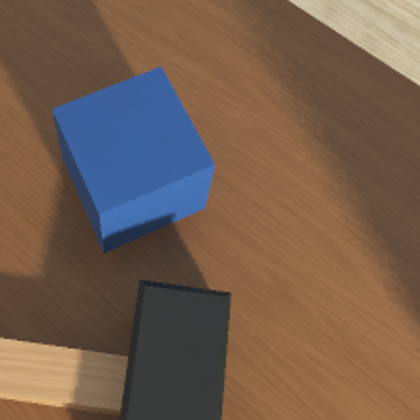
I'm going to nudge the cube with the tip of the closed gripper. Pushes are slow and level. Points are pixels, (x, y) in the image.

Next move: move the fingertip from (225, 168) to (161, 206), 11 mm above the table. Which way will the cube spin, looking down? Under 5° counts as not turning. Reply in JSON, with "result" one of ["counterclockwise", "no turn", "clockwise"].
{"result": "clockwise"}
